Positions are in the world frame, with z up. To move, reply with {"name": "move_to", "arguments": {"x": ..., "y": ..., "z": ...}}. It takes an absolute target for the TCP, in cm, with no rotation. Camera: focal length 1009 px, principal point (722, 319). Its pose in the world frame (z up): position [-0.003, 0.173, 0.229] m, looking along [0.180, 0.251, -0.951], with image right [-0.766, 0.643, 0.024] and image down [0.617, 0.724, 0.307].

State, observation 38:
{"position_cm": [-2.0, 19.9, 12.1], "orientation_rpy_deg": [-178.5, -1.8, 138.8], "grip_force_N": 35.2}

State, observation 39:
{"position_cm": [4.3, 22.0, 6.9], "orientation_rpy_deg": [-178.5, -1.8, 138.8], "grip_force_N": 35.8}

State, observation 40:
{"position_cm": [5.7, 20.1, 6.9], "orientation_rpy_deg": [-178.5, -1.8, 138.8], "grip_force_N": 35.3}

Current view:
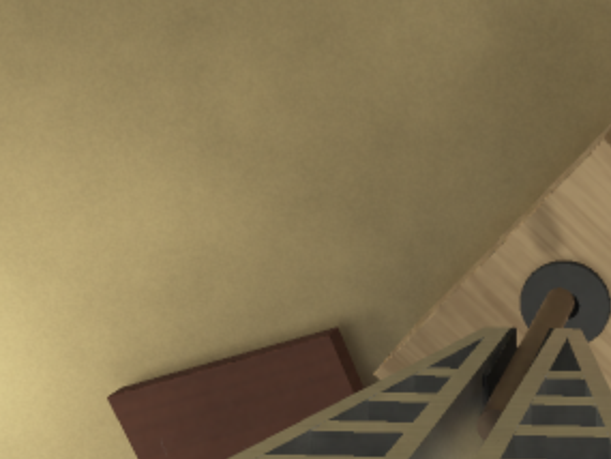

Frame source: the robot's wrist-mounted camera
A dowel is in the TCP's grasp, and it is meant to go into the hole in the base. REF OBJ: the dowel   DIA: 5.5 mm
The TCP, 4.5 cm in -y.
{"name": "move_to", "arguments": {"x": 5.7, "y": 15.6, "z": 6.9}}
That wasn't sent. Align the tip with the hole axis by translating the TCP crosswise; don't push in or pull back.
{"name": "move_to", "arguments": {"x": 5.9, "y": 20.3, "z": 6.9}}
